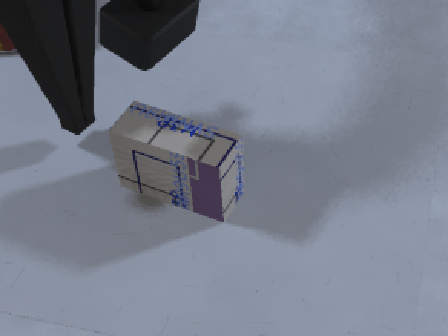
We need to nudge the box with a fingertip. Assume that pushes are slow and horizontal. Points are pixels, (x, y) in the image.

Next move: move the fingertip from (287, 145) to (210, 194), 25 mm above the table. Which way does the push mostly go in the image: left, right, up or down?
left

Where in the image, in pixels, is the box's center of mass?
(178, 161)

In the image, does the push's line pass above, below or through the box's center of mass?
Below it

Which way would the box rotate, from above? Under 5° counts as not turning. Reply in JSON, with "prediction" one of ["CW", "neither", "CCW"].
{"prediction": "CW"}
